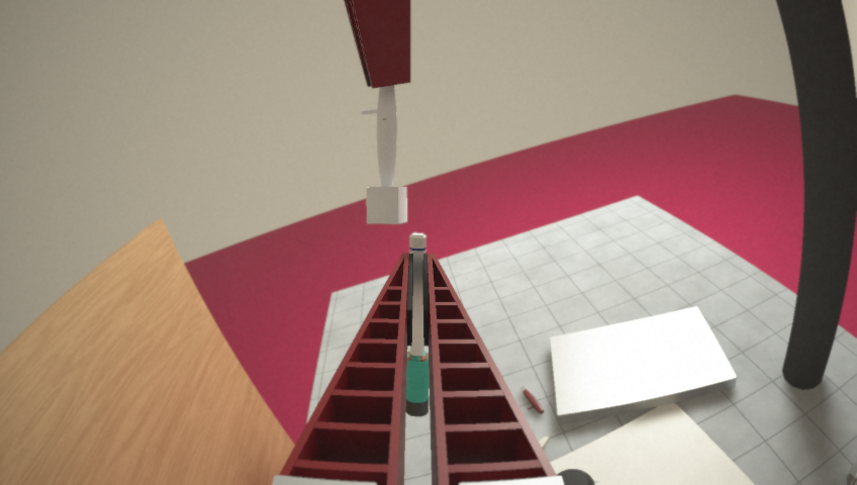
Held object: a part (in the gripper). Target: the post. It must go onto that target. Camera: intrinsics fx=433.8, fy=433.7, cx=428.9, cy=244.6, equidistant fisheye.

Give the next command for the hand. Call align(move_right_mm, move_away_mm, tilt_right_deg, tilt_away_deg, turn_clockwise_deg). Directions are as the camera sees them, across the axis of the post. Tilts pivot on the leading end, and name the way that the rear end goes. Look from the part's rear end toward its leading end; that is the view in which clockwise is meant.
align(11.6, -2.0, 0, -16, -14)
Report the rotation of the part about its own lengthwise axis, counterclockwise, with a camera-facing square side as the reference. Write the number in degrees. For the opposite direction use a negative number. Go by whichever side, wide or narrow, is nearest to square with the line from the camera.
-22.5
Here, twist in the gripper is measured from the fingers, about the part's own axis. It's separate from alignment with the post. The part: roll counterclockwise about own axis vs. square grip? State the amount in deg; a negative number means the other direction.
-32.1
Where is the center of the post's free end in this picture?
(417, 234)
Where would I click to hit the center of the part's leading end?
(387, 222)
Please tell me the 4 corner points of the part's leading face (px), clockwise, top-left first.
(366, 223), (377, 221), (407, 222), (398, 224)
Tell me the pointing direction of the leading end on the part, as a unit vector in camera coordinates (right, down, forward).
[0.00, 0.99, 0.14]
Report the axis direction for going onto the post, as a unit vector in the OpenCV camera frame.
[-0.02, 0.92, 0.40]
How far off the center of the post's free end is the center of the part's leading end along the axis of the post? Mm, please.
4 mm
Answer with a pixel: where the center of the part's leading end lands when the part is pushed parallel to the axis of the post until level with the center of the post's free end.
(387, 232)
